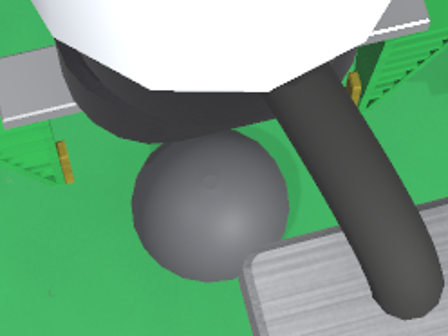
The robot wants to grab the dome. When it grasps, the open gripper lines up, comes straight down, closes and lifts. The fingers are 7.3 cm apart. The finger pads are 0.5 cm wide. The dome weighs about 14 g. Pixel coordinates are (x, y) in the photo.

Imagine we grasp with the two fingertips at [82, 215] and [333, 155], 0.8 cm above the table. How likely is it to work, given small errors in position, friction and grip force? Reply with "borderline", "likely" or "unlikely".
borderline
